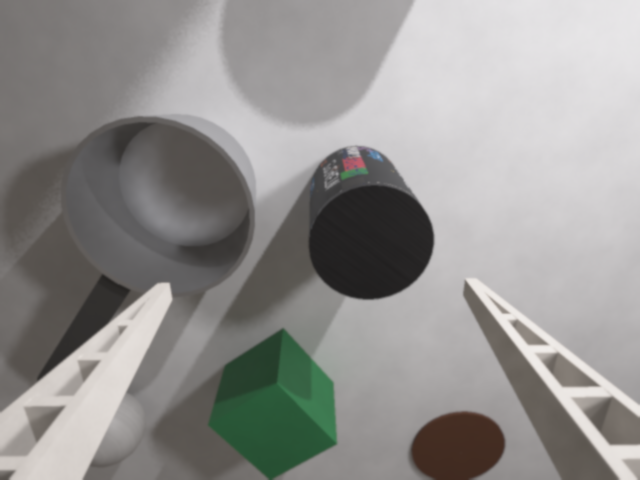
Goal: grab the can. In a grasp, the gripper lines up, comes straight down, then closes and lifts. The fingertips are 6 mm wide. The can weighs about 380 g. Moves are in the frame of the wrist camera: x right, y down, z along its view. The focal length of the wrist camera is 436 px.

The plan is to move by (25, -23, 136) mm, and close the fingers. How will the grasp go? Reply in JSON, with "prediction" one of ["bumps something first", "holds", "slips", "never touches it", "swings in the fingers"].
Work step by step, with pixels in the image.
Open fingertips: (282, 230) and (433, 228)
Their height above the table: 84 mm
Way in: clear.
The fingers overlap it by 26 mm from their tips.
Width at the pads: 73 mm
Once gripped, the pads press on it head-on.
Weight: about 380 g
Center of mass: (362, 213), 1 mm horizontally from the middle of where it's gripped
The pads can hold that.
Answer: {"prediction": "holds"}

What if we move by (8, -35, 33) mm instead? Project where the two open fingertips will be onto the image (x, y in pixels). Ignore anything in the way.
(219, 196) and (457, 192)

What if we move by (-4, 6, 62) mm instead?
(206, 288) and (411, 285)

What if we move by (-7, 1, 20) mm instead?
(169, 288) and (426, 284)
